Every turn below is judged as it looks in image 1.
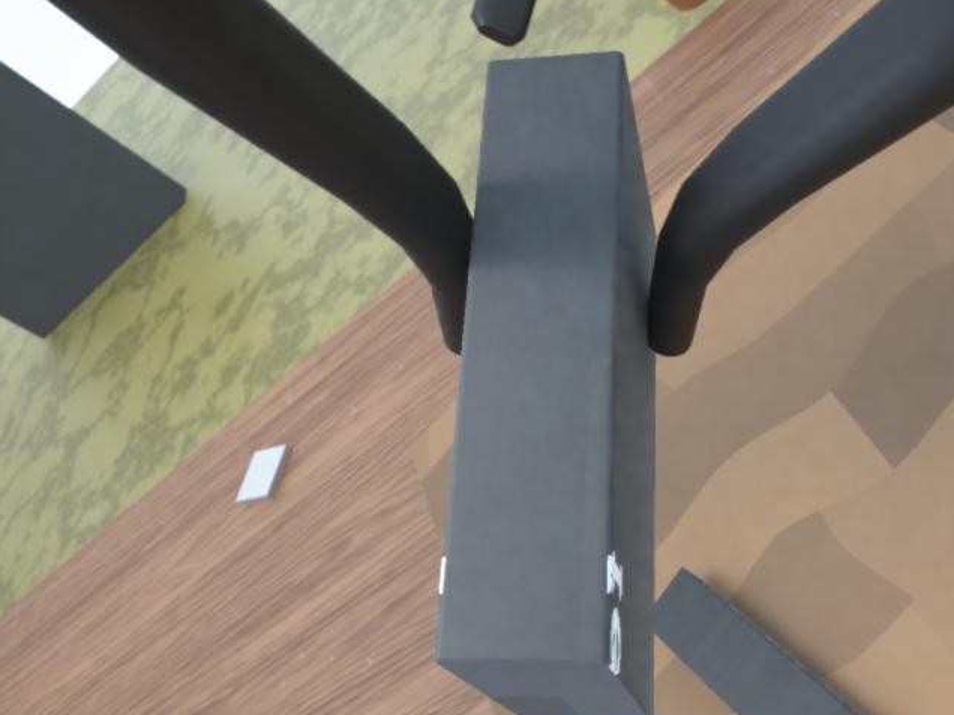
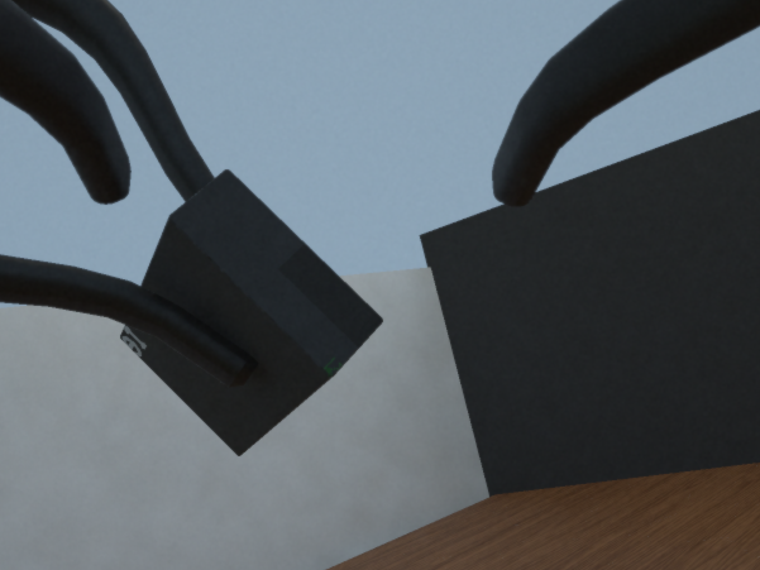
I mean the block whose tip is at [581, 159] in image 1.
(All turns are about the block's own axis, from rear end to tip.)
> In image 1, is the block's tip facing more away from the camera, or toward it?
Away

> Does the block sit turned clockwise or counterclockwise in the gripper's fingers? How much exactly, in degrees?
10° counterclockwise

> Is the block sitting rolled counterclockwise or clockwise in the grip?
Counterclockwise
